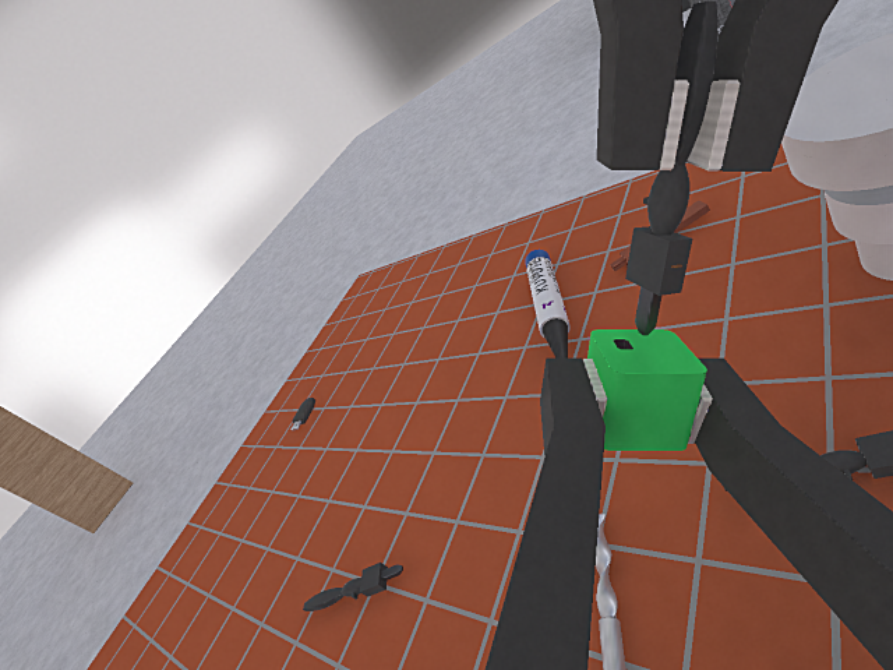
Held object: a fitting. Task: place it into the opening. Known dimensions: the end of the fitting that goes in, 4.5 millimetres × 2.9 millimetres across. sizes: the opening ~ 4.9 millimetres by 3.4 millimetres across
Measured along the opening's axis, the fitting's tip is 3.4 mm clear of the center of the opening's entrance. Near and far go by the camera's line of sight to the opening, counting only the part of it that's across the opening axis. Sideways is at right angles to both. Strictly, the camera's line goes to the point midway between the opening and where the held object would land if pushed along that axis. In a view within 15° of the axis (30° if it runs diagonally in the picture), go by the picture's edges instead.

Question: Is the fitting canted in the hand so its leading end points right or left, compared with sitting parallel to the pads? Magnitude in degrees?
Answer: 0°

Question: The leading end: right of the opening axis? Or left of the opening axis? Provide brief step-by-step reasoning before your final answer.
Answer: Leading end at [643, 333], opening at [623, 344]
Gap along the axis ≈ 3.4 mm
Pushed straight in, it lands at [640, 347]
Its miss has a component of 18.0 px right
Scale that way ≈ 4.61 px/mm
Offset = 18.0 / 4.61 = 3.9 mm
So: Right

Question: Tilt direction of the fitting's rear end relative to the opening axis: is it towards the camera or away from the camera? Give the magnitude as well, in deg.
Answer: Away, 1°
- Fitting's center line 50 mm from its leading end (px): [689, 88]
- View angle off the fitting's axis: 66°
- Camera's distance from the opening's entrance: 12.6 cm
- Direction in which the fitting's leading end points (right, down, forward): [0.00, 0.90, 0.44]
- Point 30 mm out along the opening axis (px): [645, 215]
